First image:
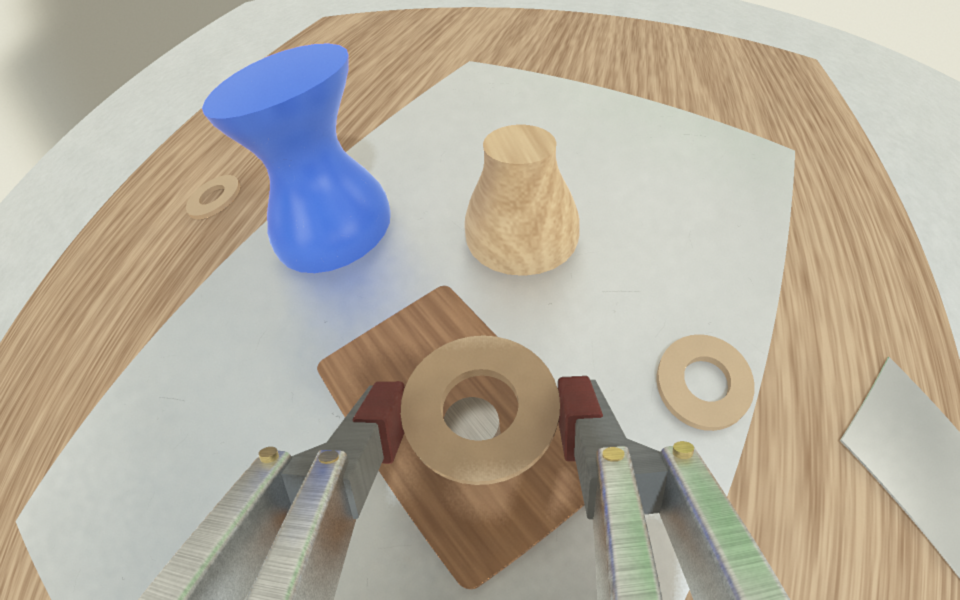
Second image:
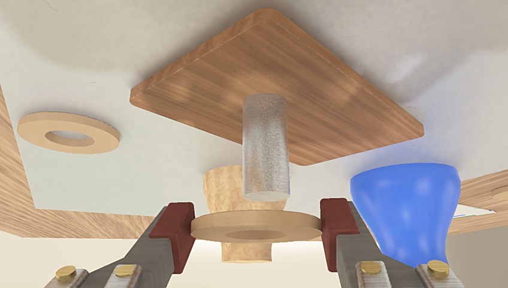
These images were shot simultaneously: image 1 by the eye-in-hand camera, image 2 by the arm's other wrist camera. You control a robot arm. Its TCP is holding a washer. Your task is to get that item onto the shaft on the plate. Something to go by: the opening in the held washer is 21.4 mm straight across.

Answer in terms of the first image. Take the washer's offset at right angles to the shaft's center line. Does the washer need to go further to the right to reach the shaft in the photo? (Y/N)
N
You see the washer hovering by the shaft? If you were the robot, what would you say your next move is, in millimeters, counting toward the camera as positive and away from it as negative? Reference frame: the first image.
-0.8 mm
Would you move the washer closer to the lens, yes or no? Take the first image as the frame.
No
